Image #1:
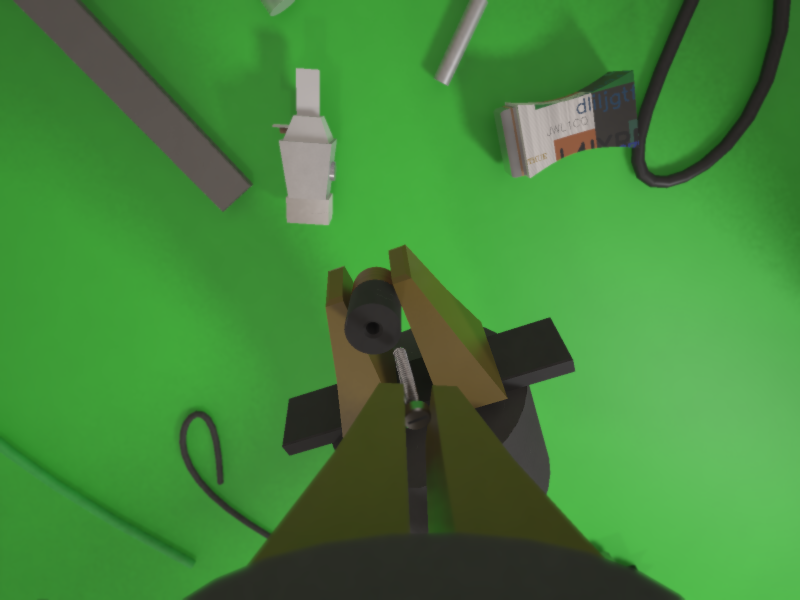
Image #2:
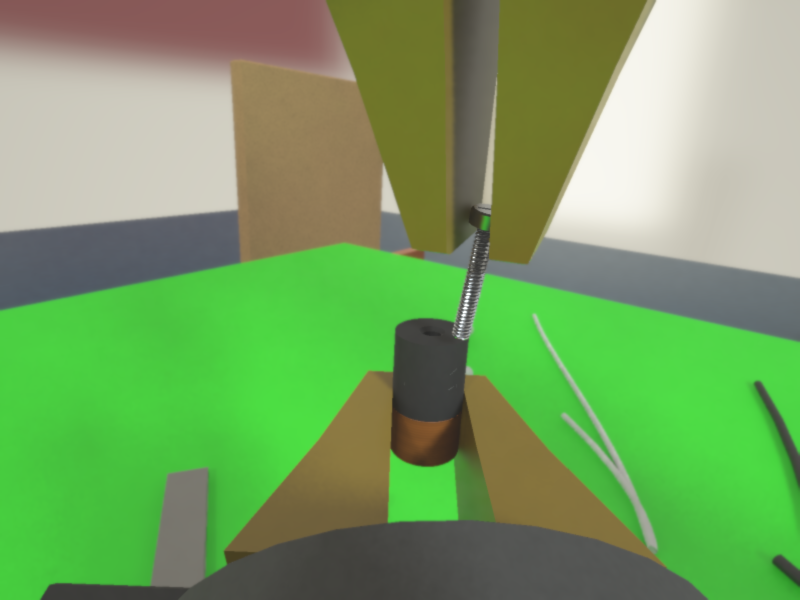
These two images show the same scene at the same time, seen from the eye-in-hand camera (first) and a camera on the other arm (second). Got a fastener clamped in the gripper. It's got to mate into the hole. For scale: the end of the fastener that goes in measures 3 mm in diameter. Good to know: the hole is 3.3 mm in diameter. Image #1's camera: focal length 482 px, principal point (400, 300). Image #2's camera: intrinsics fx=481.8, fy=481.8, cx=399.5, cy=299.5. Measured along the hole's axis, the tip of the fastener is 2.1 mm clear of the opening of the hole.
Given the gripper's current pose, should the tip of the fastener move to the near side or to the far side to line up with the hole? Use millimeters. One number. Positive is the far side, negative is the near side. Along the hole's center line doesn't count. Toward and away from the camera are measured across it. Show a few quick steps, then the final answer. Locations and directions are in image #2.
Image #2: tip at (460, 335), hole at (432, 331)
Image #1: tip at (399, 352), hole at (373, 329)
Let g be the gap along the axis, d the offset away from image #2's camera, and s the offset to the right in image #2
s ≈ 4.9 mm
In image #2 it looks -0.4 mm out along the axis: 0.93 g + 0.37 d - 0.01 s = -0.4
In image #1 it looks 4.6 mm out along the axis: 0.47 g - 0.83 d - 0.29 s = 4.6
Solving: g = 2.0 mm, d = -6.1 mm
Final answer: 6.1
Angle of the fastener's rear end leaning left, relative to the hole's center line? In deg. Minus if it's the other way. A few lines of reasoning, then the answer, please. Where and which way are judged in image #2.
Tip at (460, 335)
20 mm back along its center line: (488, 220)
If it were straight, that would be at (471, 213)
The difference has a component of 16.5 px right
At about 6.82 px/mm, that's 16.5 / 6.82 = 2.4 mm
Its rear end leans asin(2.4 / 20) = 7° that way, so its tip points left
Final answer: -7
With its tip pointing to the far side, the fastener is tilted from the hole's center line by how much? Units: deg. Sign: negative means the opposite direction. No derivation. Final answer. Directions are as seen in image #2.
9
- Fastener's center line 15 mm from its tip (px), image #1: (411, 396)
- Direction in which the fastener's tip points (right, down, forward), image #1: [-0.16, -0.52, 0.84]
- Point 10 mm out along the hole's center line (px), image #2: (435, 277)
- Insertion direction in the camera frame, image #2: [-0.05, 0.95, 0.31]
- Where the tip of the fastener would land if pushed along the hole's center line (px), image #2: (459, 347)
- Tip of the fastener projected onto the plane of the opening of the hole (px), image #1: (399, 347)
